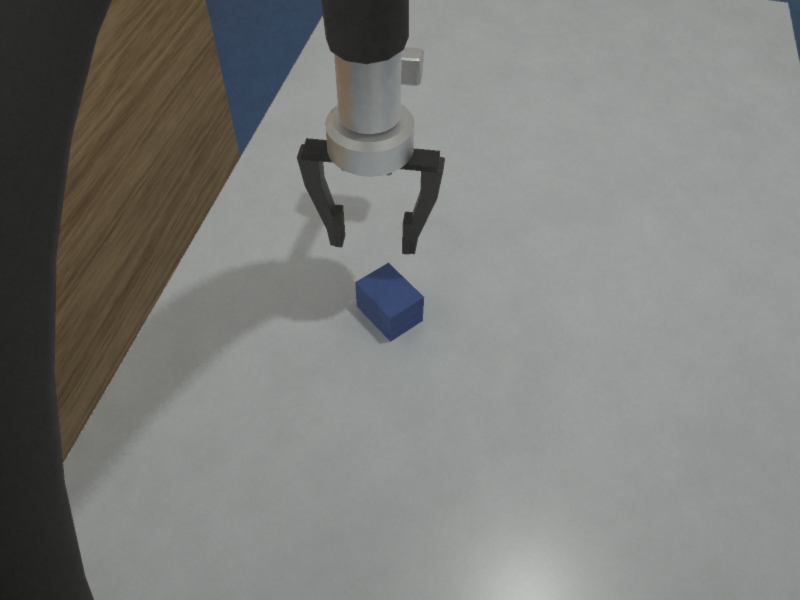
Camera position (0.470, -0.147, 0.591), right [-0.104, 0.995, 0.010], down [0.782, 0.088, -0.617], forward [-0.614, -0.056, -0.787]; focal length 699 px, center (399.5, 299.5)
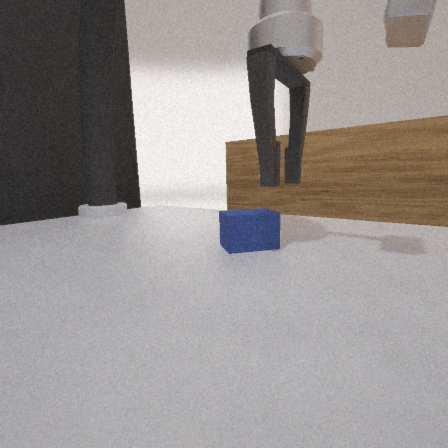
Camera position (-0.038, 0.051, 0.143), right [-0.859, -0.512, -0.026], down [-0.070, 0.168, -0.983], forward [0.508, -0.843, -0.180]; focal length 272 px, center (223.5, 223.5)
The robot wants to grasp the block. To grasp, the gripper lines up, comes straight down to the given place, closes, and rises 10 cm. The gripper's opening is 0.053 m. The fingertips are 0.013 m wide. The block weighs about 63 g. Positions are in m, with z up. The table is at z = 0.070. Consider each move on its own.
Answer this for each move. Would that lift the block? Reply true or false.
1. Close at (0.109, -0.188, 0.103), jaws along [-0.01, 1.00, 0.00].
false
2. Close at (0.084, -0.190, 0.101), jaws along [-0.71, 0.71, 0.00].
true
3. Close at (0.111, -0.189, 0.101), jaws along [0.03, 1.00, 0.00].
false
